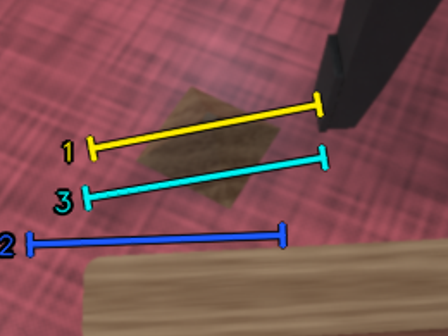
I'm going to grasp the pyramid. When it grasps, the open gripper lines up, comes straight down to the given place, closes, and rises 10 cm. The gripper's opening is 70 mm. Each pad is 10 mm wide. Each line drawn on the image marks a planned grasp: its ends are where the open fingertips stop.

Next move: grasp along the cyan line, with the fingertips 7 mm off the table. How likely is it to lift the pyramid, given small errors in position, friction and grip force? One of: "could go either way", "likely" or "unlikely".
unlikely
